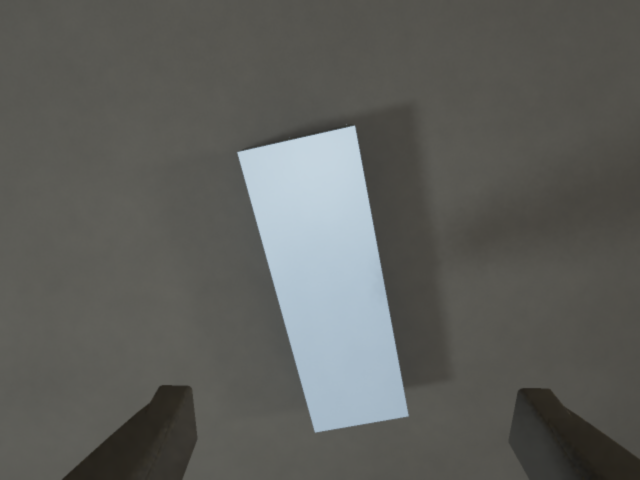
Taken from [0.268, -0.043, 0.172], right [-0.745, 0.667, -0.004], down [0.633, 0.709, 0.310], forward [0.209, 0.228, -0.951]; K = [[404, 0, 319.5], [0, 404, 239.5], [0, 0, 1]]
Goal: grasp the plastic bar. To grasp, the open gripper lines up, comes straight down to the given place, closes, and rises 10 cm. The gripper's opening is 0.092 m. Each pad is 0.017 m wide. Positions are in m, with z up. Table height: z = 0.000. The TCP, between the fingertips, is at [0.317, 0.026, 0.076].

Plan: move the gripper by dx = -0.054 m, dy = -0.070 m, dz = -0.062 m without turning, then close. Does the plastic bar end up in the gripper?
No

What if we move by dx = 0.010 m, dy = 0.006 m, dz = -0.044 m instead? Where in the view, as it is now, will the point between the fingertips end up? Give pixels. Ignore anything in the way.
[336, 358]

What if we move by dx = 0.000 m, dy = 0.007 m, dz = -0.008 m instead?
[364, 410]

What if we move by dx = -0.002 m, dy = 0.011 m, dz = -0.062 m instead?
[363, 326]

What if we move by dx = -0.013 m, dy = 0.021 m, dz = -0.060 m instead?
[397, 328]

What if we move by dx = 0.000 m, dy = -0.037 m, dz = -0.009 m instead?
[267, 314]

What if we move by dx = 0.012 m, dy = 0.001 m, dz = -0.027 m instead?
[323, 380]

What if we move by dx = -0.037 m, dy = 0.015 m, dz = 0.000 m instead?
[490, 377]
